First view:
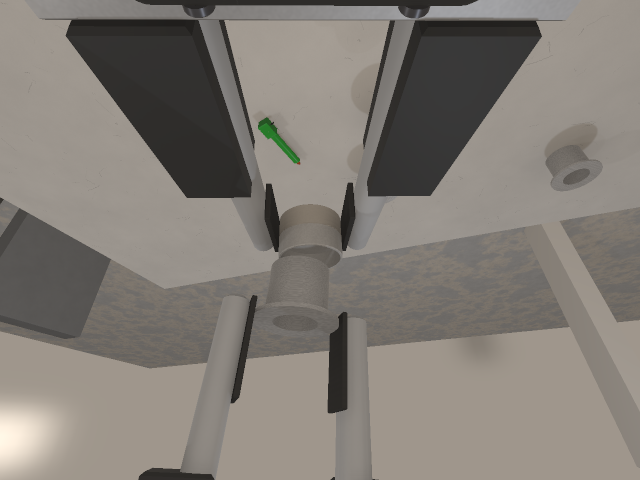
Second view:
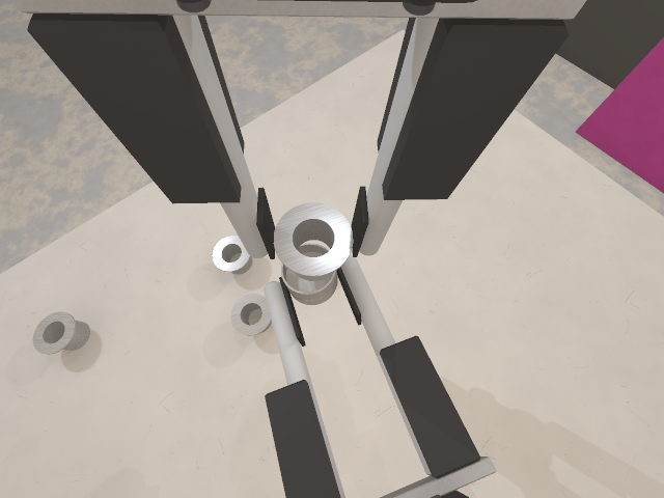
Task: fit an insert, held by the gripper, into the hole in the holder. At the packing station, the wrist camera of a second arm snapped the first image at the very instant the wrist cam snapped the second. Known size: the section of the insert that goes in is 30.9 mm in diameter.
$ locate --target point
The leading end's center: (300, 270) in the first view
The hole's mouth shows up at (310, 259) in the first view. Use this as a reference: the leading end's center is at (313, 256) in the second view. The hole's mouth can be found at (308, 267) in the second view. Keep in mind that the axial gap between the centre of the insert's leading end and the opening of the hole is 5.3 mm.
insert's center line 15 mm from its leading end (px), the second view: (313, 247)
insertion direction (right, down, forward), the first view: [-0.02, -0.87, 0.49]
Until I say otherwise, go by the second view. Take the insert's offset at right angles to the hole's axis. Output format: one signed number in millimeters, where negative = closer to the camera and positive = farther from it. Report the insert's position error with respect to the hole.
3
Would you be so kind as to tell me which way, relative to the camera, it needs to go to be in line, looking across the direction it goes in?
Toward the camera
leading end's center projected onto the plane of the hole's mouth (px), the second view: (314, 260)
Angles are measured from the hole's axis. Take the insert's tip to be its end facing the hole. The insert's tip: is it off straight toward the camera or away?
Away, by 6°.
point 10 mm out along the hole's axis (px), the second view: (305, 260)
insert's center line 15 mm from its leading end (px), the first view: (297, 296)
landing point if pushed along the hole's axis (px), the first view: (300, 261)
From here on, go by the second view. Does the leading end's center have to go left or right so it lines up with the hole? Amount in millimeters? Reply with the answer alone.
5 mm left
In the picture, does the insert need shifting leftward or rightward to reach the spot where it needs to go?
It needs shifting leftward.
